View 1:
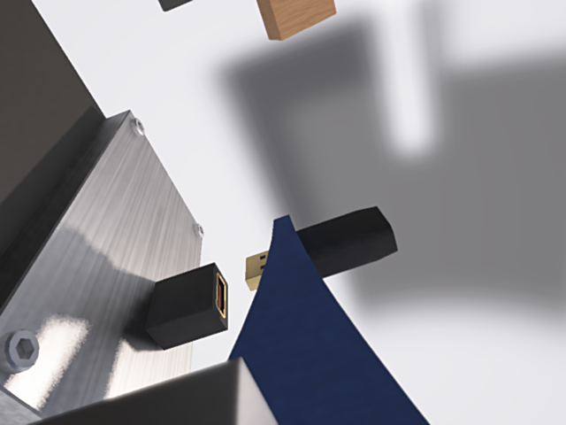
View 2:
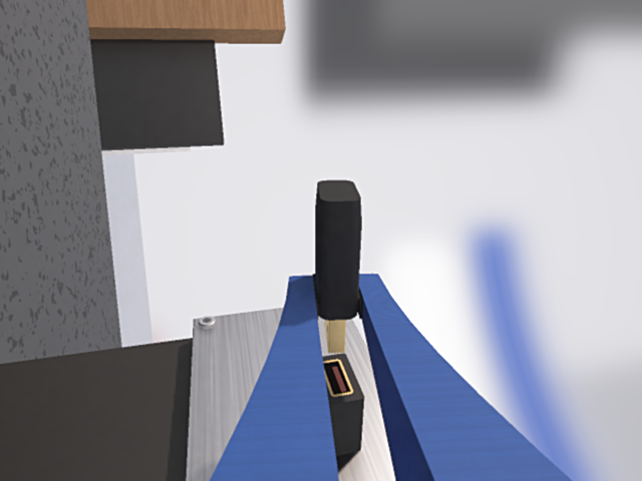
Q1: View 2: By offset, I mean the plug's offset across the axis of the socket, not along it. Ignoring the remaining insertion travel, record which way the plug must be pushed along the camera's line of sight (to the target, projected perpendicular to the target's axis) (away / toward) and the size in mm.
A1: Toward, 6 mm
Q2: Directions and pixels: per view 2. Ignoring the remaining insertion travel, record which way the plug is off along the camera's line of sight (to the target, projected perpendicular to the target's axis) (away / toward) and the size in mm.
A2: Away, 6 mm
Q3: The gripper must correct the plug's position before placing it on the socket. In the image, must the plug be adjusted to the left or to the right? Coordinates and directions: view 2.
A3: To the right
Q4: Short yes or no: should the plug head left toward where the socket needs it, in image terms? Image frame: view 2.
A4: No
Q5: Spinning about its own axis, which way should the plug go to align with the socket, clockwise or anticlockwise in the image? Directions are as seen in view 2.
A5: It should go anticlockwise.
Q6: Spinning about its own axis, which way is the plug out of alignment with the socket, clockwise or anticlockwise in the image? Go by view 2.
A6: It's out clockwise.
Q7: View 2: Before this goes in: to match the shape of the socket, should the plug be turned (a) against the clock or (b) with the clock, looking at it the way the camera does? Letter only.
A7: a
